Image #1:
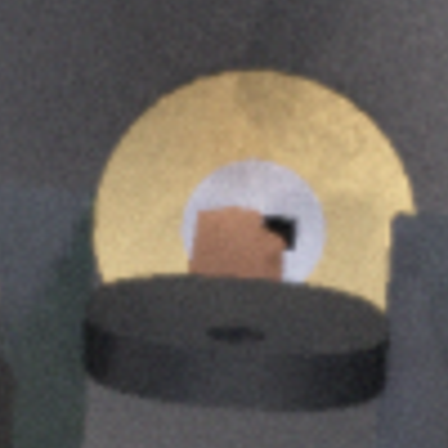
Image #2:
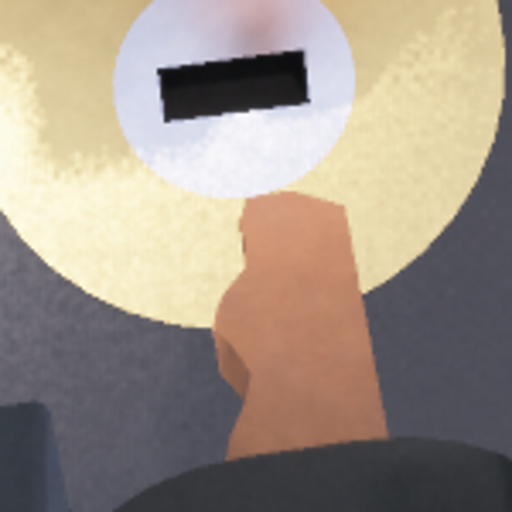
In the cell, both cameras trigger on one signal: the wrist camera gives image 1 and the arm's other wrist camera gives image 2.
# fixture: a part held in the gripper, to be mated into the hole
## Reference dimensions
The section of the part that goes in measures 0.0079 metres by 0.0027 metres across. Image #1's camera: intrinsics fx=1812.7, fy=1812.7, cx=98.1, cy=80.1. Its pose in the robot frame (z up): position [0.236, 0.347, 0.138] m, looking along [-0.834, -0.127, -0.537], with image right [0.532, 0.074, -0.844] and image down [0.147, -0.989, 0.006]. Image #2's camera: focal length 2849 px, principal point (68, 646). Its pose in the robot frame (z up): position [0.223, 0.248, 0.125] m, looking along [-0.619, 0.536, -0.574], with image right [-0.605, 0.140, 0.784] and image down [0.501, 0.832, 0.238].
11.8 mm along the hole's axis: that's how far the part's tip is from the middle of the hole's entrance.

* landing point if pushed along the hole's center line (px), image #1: (243, 198)
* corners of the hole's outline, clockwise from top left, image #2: (157, 68), (304, 48), (310, 103), (164, 122)
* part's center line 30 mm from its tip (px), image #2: (307, 487)
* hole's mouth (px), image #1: (253, 230)
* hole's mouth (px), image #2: (233, 85)
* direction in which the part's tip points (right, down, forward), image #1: [0.09, -0.12, 0.99]

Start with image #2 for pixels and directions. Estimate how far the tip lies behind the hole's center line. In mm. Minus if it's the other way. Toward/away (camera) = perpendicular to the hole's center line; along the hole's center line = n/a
3.1
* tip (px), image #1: (242, 222)
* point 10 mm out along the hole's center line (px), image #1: (253, 252)
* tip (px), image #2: (271, 216)
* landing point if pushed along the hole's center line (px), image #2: (261, 132)
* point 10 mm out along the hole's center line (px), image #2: (241, 154)
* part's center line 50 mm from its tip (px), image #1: (232, 378)

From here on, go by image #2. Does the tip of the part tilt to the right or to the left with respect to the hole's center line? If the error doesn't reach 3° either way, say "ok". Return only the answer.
ok

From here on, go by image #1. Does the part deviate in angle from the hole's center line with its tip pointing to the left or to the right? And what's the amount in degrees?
0°
